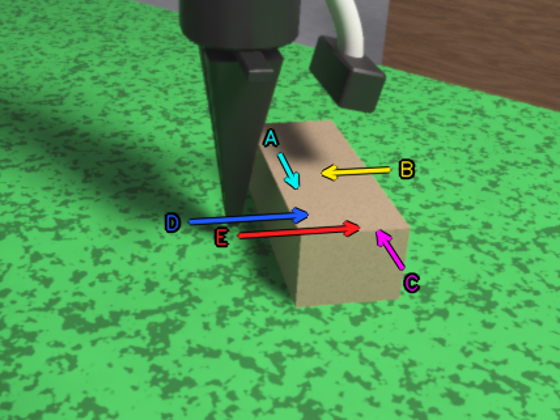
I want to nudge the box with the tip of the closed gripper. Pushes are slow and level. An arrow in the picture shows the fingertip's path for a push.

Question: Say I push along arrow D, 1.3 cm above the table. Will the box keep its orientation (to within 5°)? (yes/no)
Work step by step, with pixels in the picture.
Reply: The push goes from [190, 222] to [305, 215].
In the picture, it goes mostly right.
The center of mass is at [316, 201]. Projected to the push's height, it's at [314, 214].
The push's line passes through the center of mass.
Pushing right, through the center of mass, slides it with almost no turn.
Answer: yes
